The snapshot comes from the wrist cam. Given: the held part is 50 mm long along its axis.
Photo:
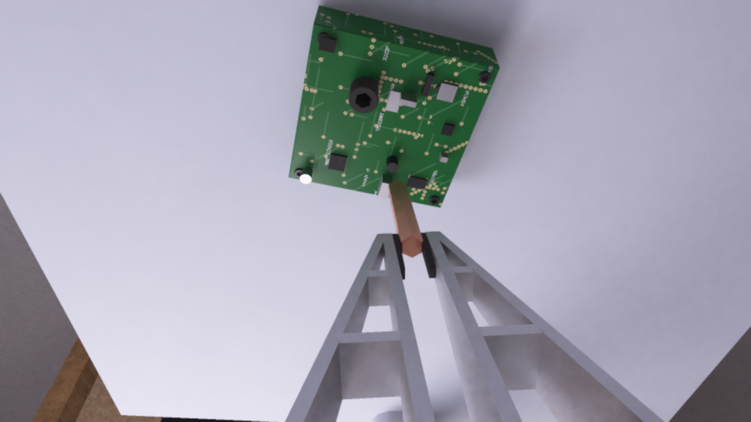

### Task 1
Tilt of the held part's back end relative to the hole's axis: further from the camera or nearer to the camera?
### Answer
Nearer

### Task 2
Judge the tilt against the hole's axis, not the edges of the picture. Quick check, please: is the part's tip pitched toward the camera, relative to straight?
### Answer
No

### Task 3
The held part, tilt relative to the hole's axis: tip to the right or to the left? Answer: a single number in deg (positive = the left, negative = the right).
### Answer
3.9

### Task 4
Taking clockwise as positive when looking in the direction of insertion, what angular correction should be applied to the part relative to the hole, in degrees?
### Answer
14.3°

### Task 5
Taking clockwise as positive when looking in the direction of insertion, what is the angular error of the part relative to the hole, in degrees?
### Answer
-14.3°

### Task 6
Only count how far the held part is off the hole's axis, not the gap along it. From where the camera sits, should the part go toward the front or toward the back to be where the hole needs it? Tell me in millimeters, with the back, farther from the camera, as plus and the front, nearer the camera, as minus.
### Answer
-9.2 mm

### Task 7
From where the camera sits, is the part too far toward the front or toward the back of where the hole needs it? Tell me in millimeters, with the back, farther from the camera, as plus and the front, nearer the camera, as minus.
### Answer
+9.2 mm

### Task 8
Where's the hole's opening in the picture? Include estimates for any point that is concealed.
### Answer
[363, 100]

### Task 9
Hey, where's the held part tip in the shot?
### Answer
[397, 188]

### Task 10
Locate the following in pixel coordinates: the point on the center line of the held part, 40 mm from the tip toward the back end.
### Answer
[408, 233]

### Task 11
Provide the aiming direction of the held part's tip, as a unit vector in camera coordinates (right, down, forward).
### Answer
[-0.05, -0.41, 0.91]

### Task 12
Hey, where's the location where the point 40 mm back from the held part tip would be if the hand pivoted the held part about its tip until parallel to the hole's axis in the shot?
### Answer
[398, 262]

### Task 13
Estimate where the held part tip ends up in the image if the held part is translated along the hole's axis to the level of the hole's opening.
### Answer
[395, 118]
